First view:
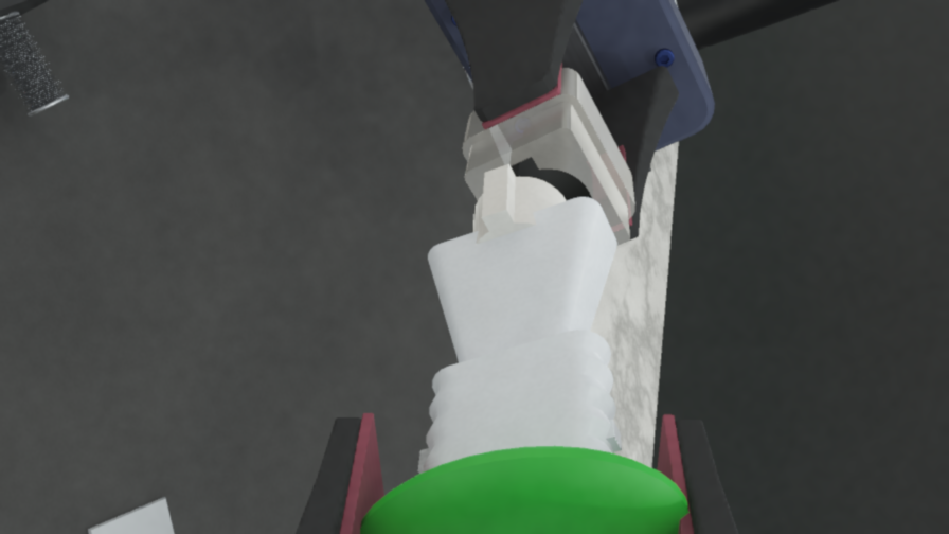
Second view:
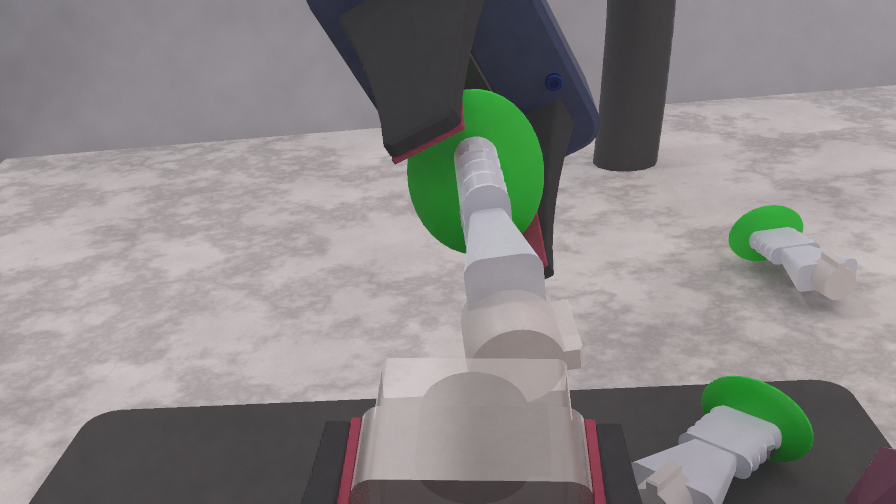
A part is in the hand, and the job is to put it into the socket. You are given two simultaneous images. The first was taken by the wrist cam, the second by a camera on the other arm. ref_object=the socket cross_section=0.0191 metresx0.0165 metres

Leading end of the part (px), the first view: (521, 214)
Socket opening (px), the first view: (548, 208)
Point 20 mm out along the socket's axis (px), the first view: (545, 268)
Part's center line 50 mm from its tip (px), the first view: (518, 442)
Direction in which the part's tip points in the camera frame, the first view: [0.04, -0.63, 0.78]
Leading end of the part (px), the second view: (517, 367)
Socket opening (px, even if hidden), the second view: (474, 413)
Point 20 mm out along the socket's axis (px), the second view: (475, 328)
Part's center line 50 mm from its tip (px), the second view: (483, 210)
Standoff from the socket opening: 11.6 mm
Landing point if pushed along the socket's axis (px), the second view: (520, 419)
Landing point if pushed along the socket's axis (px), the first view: (524, 181)
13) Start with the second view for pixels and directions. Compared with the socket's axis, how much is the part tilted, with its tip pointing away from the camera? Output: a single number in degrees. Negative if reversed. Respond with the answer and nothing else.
-1
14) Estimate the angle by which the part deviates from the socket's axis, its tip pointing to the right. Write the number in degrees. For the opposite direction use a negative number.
7
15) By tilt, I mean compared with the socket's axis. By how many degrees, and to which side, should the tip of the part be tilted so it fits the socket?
7° to the left
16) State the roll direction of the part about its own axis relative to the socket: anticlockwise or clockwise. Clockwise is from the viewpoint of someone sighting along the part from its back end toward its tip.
Clockwise
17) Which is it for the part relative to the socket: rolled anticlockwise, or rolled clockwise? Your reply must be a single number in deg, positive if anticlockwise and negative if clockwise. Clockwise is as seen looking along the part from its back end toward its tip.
-5
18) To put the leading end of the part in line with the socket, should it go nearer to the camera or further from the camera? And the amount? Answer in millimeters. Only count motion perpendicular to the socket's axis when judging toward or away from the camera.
Nearer, 1.3 mm
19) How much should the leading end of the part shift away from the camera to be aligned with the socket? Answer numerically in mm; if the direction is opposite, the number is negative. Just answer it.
-1.3
